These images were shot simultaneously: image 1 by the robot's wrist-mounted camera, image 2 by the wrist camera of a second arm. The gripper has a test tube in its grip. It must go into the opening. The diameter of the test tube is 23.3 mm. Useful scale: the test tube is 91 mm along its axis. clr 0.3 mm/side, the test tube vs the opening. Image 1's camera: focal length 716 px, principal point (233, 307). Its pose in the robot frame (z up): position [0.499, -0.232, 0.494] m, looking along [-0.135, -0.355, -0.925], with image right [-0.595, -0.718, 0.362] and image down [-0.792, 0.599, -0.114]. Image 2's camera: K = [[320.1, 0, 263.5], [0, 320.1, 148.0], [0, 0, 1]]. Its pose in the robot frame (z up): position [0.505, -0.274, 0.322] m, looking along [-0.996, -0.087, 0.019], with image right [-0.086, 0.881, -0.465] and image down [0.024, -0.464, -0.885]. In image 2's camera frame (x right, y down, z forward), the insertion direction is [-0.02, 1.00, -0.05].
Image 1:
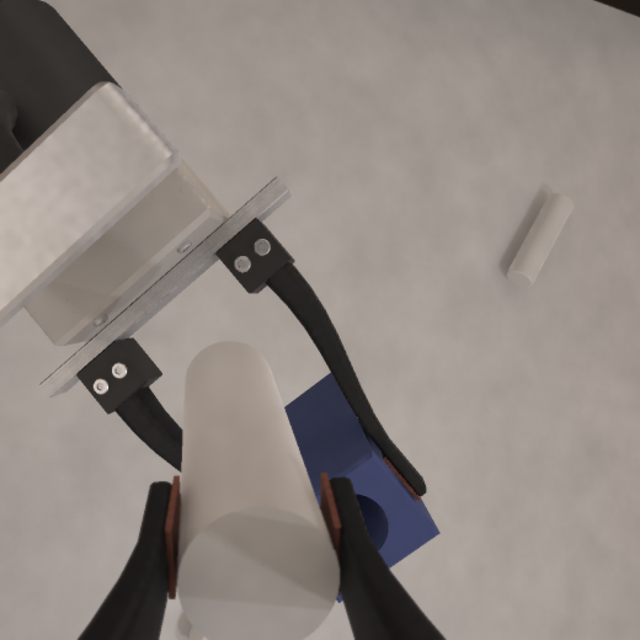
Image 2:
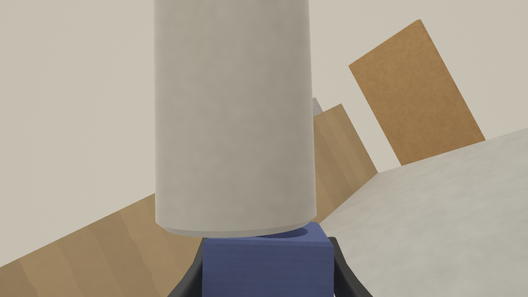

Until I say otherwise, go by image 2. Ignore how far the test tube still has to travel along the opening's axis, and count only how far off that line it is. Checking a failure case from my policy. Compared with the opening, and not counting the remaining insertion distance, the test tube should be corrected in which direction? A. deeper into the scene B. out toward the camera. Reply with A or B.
A
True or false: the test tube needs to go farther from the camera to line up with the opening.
True
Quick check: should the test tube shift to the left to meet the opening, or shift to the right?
It should shift to the right.
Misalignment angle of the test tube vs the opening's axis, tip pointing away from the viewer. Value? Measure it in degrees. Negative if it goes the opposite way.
0
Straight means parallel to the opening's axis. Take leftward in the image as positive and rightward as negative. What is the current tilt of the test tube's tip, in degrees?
-3°
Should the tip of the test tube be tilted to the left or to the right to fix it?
The tip should be tilted to the left.
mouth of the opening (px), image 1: (349, 529)
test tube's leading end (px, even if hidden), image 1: (228, 382)
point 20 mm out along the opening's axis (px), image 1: (362, 568)
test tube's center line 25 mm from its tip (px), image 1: (234, 416)
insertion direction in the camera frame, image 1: [-0.02, -0.24, 0.97]
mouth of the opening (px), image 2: (273, 230)
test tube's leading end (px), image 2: (237, 221)
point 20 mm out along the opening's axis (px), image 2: (274, 172)
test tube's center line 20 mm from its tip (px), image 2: (234, 89)
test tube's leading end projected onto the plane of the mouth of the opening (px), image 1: (228, 365)
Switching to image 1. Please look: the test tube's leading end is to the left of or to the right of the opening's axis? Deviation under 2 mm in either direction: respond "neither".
left
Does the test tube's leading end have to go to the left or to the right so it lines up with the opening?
right
